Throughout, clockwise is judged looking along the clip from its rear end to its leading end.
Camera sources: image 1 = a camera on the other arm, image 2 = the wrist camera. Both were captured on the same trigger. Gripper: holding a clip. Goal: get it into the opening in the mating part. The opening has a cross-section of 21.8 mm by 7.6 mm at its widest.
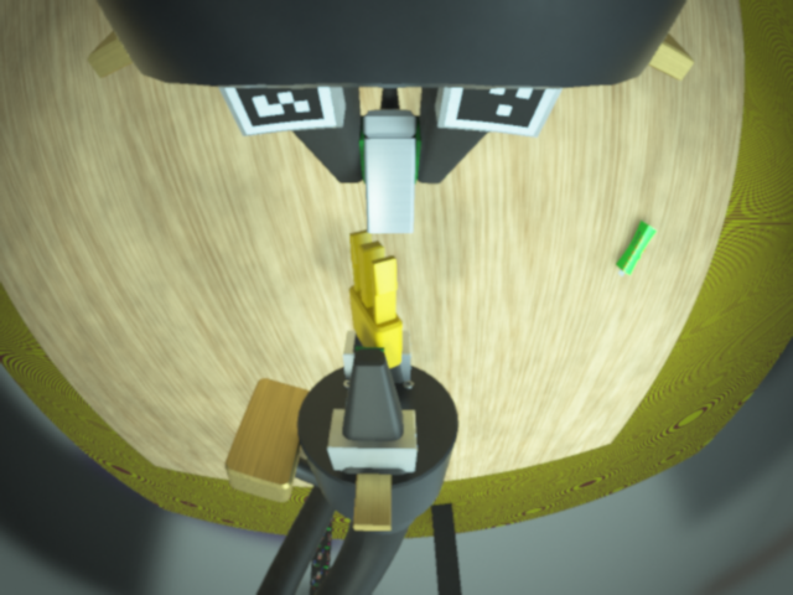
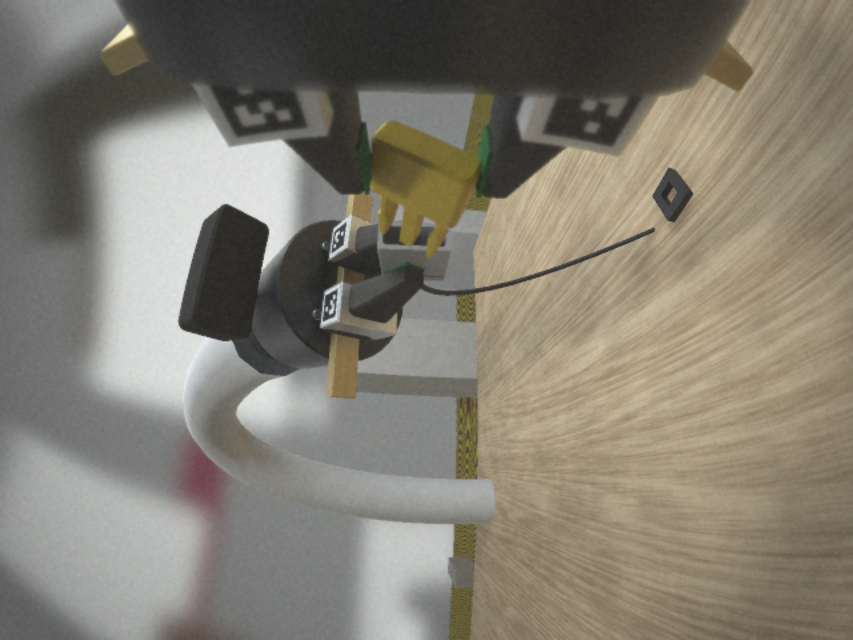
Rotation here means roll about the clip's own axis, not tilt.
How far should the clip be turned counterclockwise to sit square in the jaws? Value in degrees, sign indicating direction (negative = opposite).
26
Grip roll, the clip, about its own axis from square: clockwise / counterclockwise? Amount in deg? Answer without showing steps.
26° clockwise
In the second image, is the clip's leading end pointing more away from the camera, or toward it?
away
